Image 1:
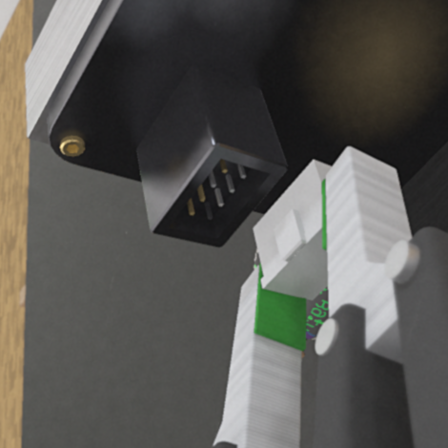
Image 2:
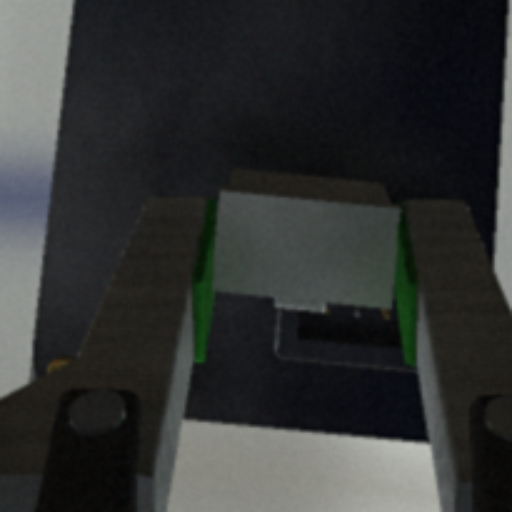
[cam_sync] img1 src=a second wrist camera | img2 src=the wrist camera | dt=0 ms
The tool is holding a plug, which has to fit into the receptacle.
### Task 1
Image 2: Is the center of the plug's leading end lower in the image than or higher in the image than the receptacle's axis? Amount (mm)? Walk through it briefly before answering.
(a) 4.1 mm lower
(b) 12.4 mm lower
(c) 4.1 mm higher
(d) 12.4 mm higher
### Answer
Leading end at (303, 217), receptacle at (374, 302)
Gap along the axis ≈ 6.1 mm
Pushed straight in, it lands at (303, 208)
Its miss has a component of 94.4 px up in the image
Scale that way ≈ 7.64 px/mm
Offset = 94.4 / 7.64 = 12.4 mm
Answer: d
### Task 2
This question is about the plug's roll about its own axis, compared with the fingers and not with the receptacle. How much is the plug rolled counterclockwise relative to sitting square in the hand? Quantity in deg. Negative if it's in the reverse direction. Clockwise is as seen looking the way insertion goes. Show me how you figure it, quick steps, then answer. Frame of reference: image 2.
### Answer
Across its leading end, its midline runs from (229, 210) to (378, 225)
Square in the fingers, that would run from (228, 216) to (379, 218)
So it's rolled about 5° clockwise
Answer: -5
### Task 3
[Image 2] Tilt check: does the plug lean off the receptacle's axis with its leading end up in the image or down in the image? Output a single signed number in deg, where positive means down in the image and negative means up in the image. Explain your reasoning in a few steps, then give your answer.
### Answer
Leading end at (303, 217)
10 mm back along its center line: (305, 239)
If it were straight, that would be at (304, 234)
The difference has a component of 4.5 px down in the image
At about 8.58 px/mm, that's 4.5 / 8.58 = 0.5 mm
Its rear end leans asin(0.5 / 10) = 3° that way, so its leading end points up in the image
Answer: -3
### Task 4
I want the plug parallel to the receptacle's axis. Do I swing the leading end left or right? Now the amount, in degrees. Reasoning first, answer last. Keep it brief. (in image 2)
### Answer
Leading end at (303, 217)
10 mm back along its center line: (305, 239)
If it were straight, that would be at (304, 234)
The difference has a component of 0.3 px right
At about 8.24 px/mm, that's 0.3 / 8.24 = 0.0 mm
Its rear end leans asin(0.0 / 10) = 0° that way
Answer: 0°
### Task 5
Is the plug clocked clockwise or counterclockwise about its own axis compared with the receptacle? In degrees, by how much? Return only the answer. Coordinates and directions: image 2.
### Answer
0°
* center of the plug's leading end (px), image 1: (305, 202)
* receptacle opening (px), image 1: (218, 201)
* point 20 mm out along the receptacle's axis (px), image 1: (240, 284)
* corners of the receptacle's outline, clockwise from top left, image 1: (220, 158), (270, 173), (217, 238), (168, 227)
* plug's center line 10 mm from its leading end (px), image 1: (317, 242)
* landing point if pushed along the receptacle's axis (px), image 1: (296, 179)
